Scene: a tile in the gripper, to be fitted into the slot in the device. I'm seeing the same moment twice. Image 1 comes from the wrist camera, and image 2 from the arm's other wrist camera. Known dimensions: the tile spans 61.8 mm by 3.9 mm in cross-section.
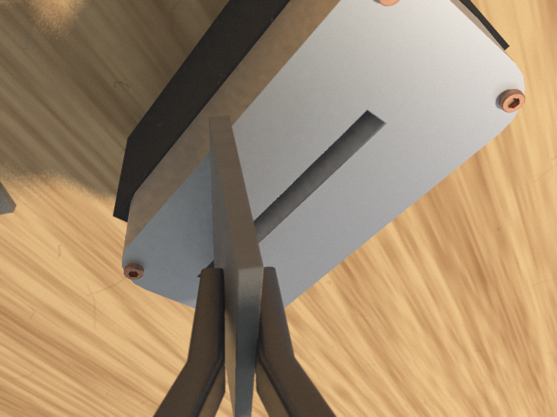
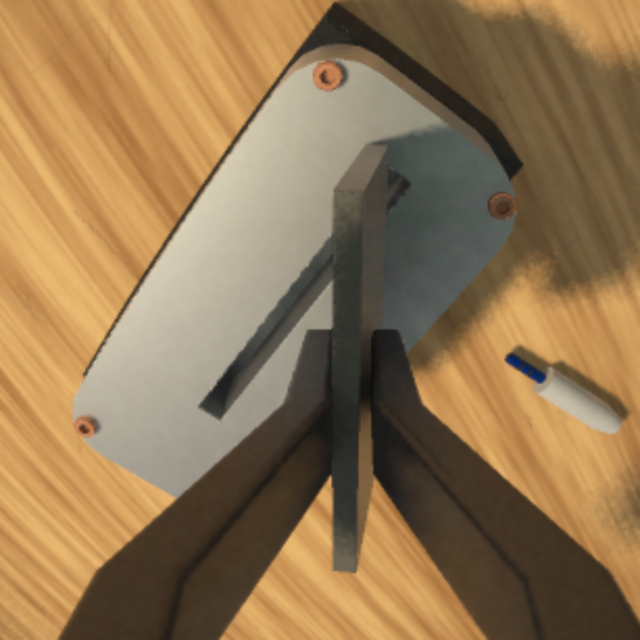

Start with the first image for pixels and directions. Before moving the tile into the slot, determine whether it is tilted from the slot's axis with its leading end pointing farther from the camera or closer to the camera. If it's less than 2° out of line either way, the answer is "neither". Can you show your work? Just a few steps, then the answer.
Leading end at (220, 220)
30 mm back along its center line: (240, 335)
If it were straight, that would be at (222, 328)
The difference has a component of 9.3 px farther from the camera
At about 2.97 px/mm, that's 9.3 / 2.97 = 3.1 mm
Its rear end leans asin(3.1 / 30) = 6° that way, so its leading end points closer to the camera
So: Closer
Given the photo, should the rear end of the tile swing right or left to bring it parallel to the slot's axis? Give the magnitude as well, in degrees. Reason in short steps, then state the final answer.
Leading end at (220, 220)
30 mm back along its center line: (240, 335)
If it were straight, that would be at (222, 328)
The difference has a component of 16.9 px right
At about 5.16 px/mm, that's 16.9 / 5.16 = 3.3 mm
Its rear end leans asin(3.3 / 30) = 6° that way, so its leading end points left
So: 6° left
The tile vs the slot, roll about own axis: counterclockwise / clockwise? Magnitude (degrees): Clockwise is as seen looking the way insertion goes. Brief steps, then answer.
Across its leading end, its midline runs from (212, 221) to (229, 219)
Matched to the slot, that would run from (213, 217) to (227, 222)
So it's rolled about 36° counterclockwise
So: 36° counterclockwise
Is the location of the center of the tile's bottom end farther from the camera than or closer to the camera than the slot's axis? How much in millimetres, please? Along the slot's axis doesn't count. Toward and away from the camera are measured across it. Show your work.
The first image: leading end at (220, 220), slot at (281, 208)
The second image: leading end at (372, 312), slot at (295, 304)
Let g be the gap along the axis, d the offset away from the first image's camera, and s the offset to the right in the first image
s ≈ -14.4 mm
In the first image it looks 0.9 mm out along the axis: 0.69 g + 0.72 d + 0.06 s = 0.9
In the second image it looks -1.1 mm out along the axis: 0.46 g - 0.86 d + 0.23 s = -1.1
Solving: g = 3.4 mm, d = -0.8 mm
So: 0.8 mm closer
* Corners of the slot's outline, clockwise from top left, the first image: (198, 276), (367, 111), (384, 123), (215, 283)
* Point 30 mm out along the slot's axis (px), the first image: (295, 310)
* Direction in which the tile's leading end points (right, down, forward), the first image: [-0.20, -0.74, 0.64]
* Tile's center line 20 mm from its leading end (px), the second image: (359, 359)
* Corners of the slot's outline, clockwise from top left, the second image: (387, 166), (411, 183), (221, 419), (199, 406)
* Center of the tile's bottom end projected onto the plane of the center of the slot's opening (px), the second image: (372, 303)
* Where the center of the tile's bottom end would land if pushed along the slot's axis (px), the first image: (220, 210)
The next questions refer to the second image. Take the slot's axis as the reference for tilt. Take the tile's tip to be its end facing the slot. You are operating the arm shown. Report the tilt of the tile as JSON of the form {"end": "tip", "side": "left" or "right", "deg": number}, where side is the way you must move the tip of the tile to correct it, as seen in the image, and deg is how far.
{"end": "tip", "side": "left", "deg": 7}
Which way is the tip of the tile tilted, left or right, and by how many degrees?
Right, 7 degrees
